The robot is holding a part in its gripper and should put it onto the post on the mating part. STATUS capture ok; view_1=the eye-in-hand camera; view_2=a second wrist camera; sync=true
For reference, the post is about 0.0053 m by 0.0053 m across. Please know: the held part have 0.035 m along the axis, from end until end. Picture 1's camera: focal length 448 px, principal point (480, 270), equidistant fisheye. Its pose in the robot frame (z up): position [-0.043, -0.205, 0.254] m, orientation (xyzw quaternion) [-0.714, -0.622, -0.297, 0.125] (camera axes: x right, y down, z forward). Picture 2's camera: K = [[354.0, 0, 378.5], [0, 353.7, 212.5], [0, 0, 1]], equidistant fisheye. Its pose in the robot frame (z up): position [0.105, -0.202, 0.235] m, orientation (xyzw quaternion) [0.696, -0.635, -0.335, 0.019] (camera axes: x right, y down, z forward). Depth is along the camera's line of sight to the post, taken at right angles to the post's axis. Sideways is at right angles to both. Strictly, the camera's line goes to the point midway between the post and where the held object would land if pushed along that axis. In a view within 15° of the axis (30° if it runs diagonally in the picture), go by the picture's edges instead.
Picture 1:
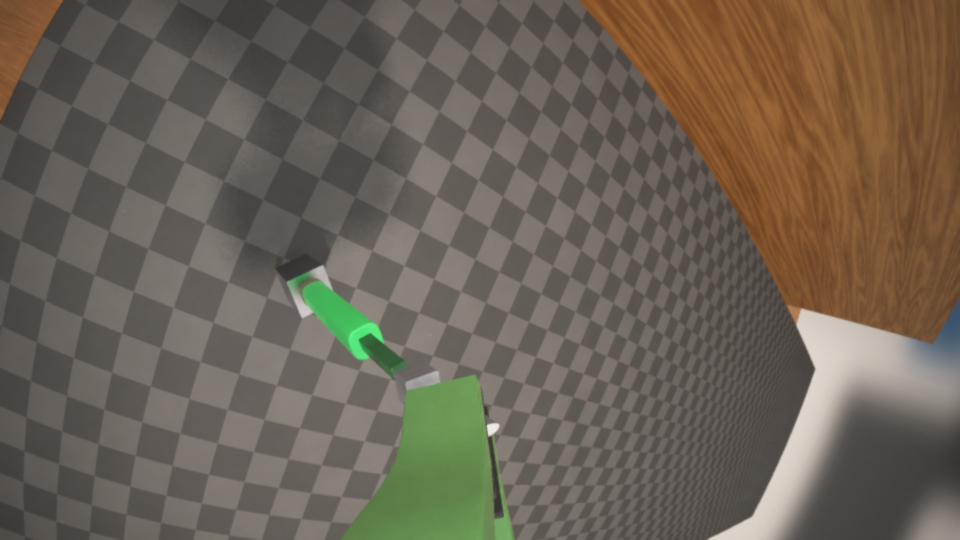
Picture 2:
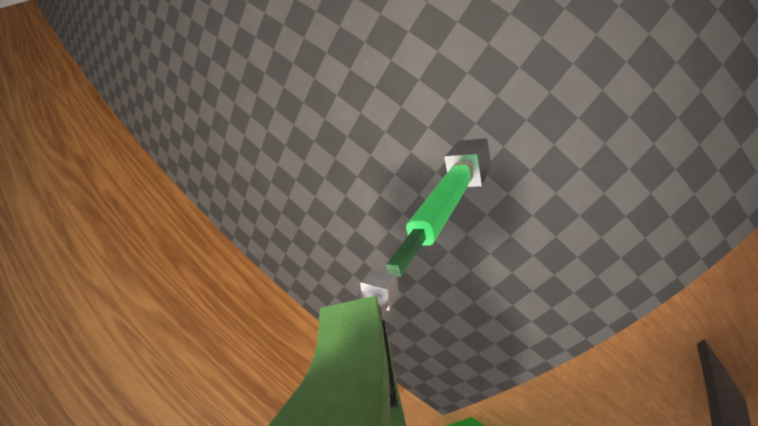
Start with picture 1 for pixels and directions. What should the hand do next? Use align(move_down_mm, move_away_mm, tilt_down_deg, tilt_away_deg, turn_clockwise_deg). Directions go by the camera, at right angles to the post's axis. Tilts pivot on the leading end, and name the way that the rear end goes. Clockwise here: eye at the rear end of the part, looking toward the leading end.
align(0.0, 0.0, 0, 2, -11)

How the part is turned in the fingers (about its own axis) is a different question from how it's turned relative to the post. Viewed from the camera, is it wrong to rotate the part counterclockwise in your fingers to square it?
No

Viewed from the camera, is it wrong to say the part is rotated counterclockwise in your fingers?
Yes

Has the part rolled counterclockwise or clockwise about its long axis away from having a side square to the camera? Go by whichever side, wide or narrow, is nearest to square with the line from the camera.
clockwise
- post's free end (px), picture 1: (400, 371)
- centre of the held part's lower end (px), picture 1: (411, 381)
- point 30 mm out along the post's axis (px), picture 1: (453, 415)
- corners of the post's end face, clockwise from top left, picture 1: (390, 368), (405, 360), (410, 374), (396, 382)
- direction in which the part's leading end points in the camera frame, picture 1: [-0.56, -0.16, 0.81]
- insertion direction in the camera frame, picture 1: [-0.58, -0.19, 0.79]
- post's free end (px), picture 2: (393, 270)
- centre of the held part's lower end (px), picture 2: (384, 282)
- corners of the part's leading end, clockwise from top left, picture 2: (370, 268), (397, 274), (398, 296), (373, 289)
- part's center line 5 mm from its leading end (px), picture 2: (378, 291)
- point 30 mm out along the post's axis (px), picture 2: (354, 324)
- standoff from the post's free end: 7.5 mm
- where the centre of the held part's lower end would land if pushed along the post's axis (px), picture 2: (393, 270)
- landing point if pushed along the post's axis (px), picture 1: (400, 371)
